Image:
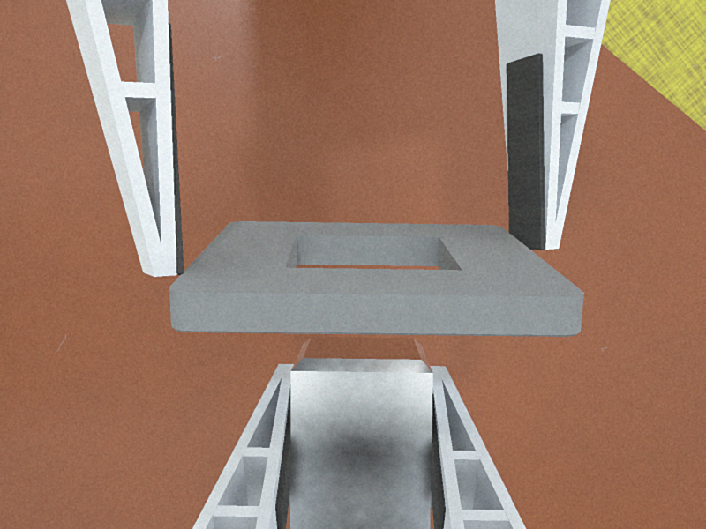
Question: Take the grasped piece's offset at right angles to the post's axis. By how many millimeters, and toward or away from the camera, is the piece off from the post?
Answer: 19 mm toward the camera.

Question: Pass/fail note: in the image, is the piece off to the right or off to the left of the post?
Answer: Off to the right

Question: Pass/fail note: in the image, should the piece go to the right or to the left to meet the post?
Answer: To the left

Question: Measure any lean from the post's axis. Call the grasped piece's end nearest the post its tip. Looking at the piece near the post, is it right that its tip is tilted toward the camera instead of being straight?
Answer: No

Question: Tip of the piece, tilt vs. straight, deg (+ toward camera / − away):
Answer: -8°
